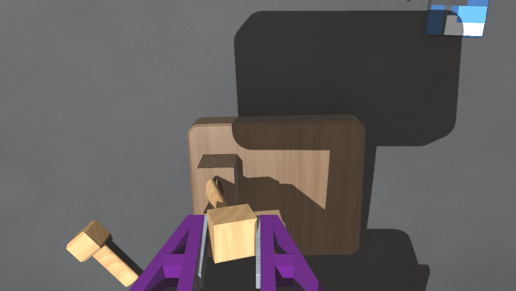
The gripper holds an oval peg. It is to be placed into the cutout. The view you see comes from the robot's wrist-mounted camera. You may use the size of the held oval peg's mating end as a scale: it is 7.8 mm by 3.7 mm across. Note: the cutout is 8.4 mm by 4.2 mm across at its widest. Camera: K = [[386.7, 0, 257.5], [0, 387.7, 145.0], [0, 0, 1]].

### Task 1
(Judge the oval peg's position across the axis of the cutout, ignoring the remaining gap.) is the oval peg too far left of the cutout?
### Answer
yes
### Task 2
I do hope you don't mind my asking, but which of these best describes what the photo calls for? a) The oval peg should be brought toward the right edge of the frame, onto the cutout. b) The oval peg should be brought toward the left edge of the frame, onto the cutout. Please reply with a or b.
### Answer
a
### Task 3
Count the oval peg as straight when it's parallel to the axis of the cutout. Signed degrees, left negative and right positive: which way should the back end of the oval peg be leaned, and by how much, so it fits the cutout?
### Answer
-19°
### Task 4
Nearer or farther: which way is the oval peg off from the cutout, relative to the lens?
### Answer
Nearer
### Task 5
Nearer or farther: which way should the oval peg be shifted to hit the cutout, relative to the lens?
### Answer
Farther
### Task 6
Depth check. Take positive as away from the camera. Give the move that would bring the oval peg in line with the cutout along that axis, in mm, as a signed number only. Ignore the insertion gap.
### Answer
+2.4
